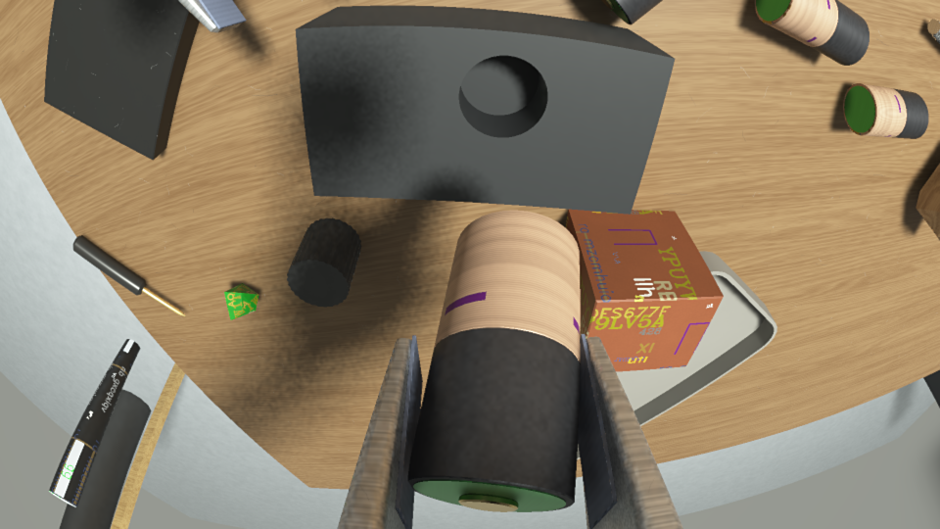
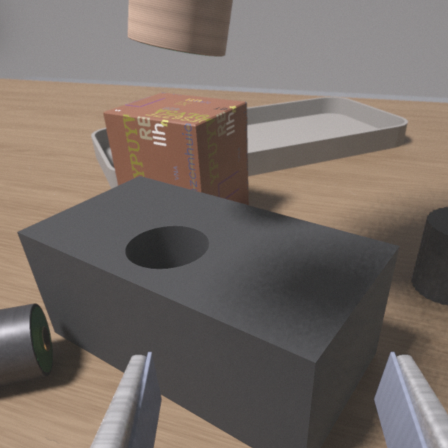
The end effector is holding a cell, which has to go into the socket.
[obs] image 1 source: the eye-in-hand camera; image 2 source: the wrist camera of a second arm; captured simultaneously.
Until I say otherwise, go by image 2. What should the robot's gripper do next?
Tilt the cell's rear end 12 deg left, pivoting on its leading end. Move the cell 9.8 mm left and 11.9 mm closer to the camera. Then slide it straight in.
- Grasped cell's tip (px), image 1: [517, 254]
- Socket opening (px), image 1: [503, 97]
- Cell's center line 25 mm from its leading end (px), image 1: [506, 359]
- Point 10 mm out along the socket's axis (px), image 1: [506, 109]
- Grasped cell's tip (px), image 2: [177, 47]
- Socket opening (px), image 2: [167, 245]
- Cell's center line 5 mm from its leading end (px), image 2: [179, 25]
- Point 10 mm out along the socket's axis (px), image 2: [163, 217]
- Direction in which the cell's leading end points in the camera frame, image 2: [-0.18, 0.83, 0.53]
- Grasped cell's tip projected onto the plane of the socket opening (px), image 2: [195, 225]
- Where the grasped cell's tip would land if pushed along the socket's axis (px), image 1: [502, 144]
